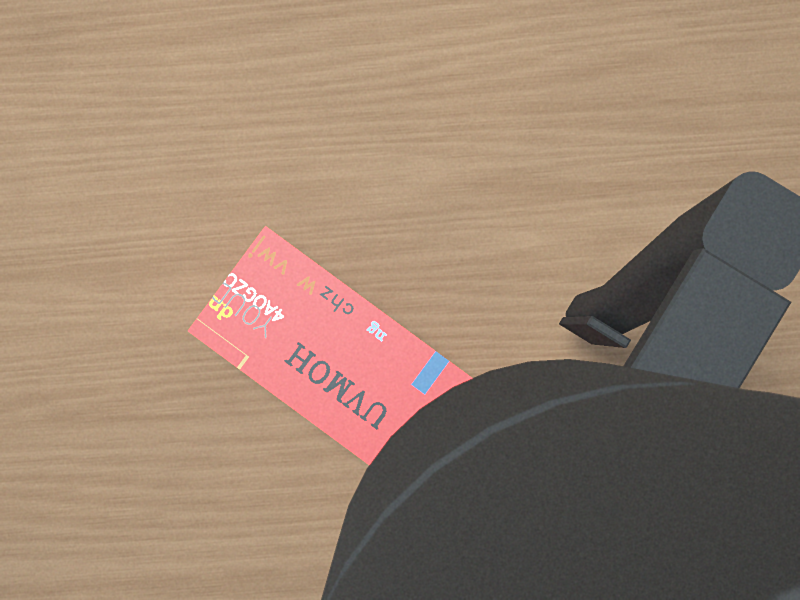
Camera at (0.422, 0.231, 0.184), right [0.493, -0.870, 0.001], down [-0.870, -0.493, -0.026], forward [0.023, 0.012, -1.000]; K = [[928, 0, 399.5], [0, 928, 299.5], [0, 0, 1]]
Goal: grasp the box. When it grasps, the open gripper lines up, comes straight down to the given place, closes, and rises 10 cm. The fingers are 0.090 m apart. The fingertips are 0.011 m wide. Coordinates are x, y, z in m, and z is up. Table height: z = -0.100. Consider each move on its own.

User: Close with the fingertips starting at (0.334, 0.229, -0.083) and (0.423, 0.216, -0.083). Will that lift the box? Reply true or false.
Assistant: true

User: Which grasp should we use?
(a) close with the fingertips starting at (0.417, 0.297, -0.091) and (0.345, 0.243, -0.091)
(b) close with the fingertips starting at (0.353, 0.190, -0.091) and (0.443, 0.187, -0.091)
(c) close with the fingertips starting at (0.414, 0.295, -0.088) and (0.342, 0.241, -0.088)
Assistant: (b)

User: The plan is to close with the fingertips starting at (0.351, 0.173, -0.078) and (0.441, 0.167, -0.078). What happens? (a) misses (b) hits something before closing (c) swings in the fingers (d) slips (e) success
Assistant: a

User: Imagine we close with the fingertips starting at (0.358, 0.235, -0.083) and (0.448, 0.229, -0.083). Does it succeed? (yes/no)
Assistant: yes
